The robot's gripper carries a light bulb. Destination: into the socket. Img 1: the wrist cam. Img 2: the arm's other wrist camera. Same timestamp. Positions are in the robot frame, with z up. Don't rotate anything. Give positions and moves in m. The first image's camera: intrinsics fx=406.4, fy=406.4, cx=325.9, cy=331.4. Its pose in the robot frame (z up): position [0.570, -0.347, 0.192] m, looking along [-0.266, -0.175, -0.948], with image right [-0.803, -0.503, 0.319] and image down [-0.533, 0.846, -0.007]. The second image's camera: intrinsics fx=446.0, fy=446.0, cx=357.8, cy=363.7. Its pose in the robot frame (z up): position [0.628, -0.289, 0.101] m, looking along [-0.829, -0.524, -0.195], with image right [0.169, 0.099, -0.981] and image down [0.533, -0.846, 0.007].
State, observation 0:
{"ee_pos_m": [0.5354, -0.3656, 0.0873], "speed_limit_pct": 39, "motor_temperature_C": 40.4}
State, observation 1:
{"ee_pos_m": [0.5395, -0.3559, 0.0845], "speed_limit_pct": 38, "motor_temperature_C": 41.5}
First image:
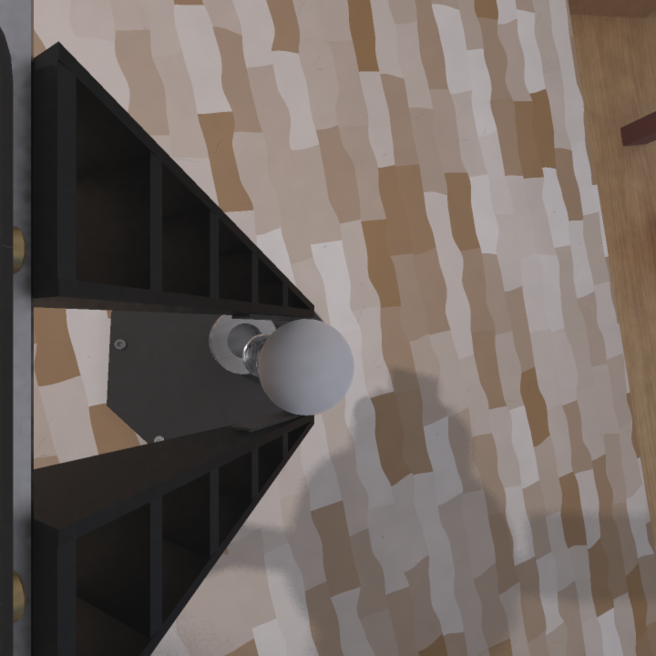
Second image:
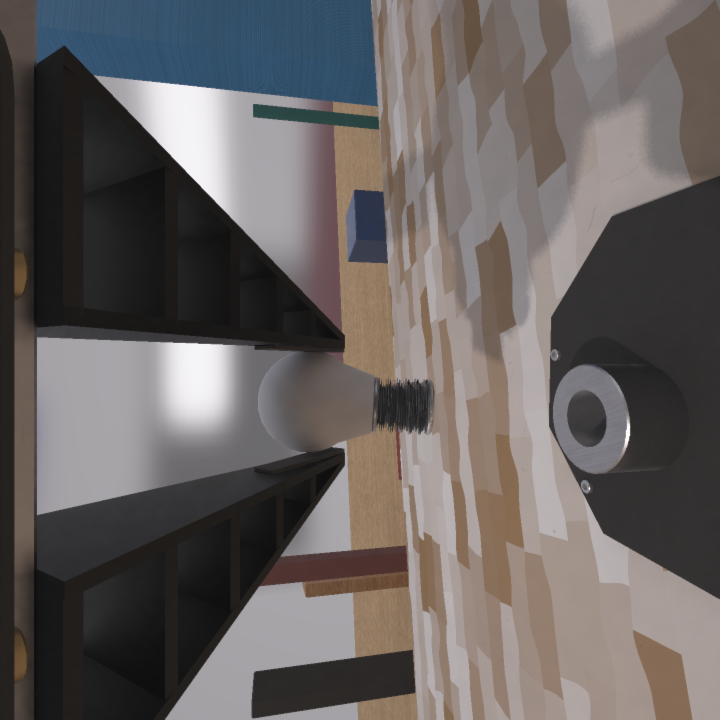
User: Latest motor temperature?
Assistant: 41.5 C
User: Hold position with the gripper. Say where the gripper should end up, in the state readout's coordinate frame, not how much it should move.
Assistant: [0.5395, -0.3559, 0.0845]
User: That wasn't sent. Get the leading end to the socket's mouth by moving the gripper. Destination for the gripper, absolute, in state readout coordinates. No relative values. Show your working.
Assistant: Now at [0.5395, -0.3559, 0.0845]
Move by [0.0020, -0.0034, -0.0427]
x: 0.5395 + 0.0020 = 0.5415
y: -0.3559 - 0.0034 = -0.3593
z: 0.0845 - 0.0427 = 0.0418
Answer: [0.5415, -0.3593, 0.0418]
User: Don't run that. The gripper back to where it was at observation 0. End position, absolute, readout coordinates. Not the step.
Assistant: [0.5354, -0.3656, 0.0873]
